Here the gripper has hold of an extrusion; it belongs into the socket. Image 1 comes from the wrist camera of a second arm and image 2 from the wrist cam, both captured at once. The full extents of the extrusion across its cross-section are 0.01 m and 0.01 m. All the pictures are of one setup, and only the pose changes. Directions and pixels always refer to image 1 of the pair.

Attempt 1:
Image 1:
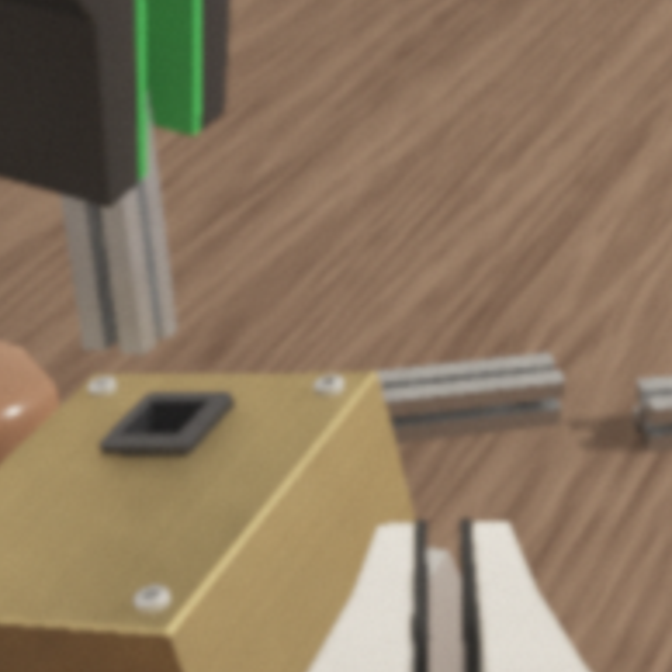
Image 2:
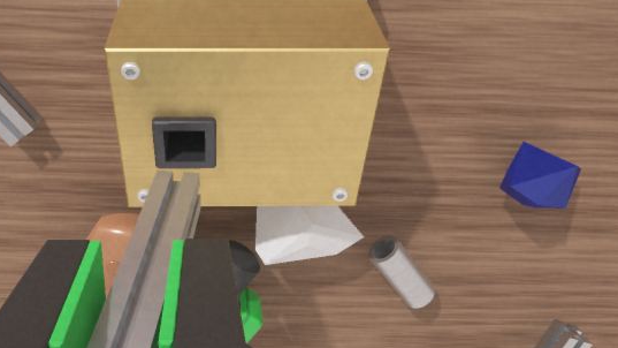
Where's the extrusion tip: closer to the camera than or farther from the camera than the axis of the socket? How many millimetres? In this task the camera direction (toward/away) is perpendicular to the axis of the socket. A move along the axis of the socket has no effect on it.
Farther, 1.8 mm

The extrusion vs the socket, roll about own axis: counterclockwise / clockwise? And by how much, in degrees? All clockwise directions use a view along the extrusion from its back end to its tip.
Counterclockwise, 2°

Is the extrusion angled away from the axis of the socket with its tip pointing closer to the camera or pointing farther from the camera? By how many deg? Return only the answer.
Closer, 2°
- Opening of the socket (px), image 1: [164, 417]
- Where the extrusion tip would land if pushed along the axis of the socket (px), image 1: [155, 414]

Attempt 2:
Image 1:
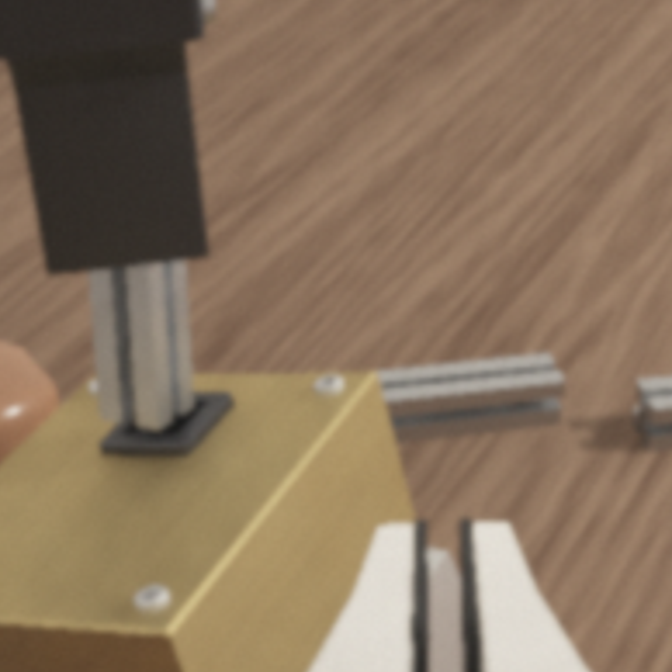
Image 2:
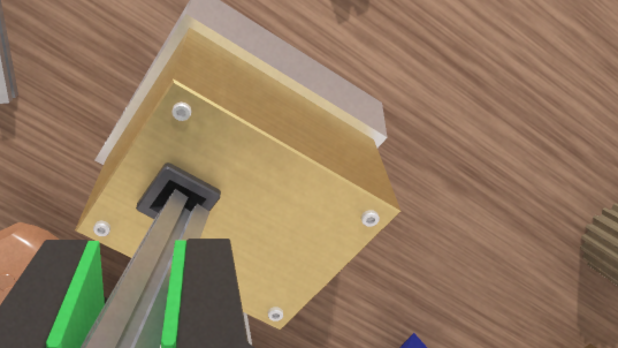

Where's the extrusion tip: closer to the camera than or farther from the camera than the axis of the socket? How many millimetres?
Closer, 0.9 mm

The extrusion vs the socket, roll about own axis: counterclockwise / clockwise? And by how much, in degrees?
0°

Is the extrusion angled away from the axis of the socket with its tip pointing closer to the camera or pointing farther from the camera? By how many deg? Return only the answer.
Closer, 4°
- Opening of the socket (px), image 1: [164, 417]
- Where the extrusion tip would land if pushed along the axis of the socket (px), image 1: [151, 424]

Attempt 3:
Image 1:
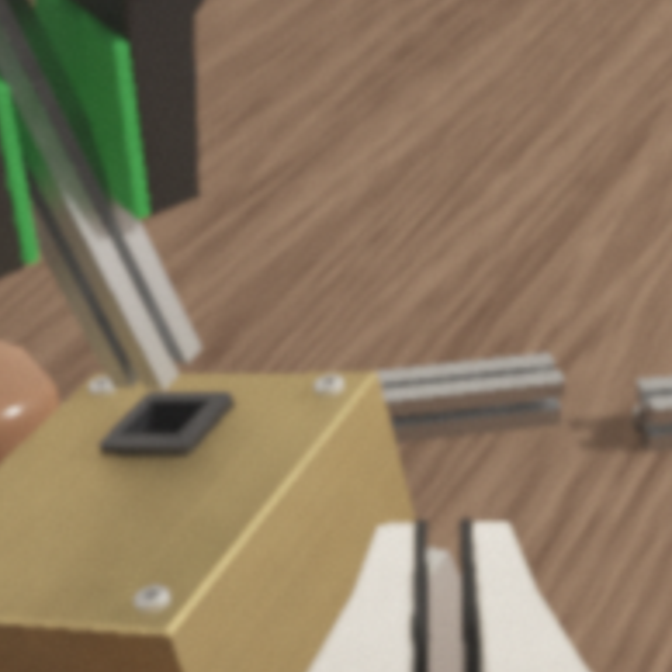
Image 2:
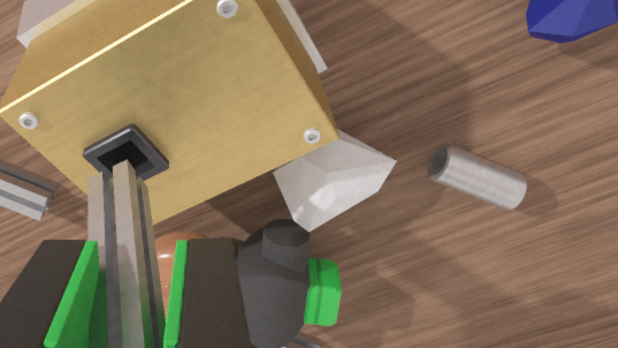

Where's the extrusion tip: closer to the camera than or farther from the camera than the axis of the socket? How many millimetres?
Closer, 0.8 mm

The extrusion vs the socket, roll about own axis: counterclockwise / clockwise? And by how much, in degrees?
Clockwise, 8°

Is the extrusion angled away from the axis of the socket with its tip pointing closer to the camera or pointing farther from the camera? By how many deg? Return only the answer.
Farther, 5°
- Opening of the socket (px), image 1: [164, 417]
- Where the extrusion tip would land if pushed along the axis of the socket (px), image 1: [173, 416]
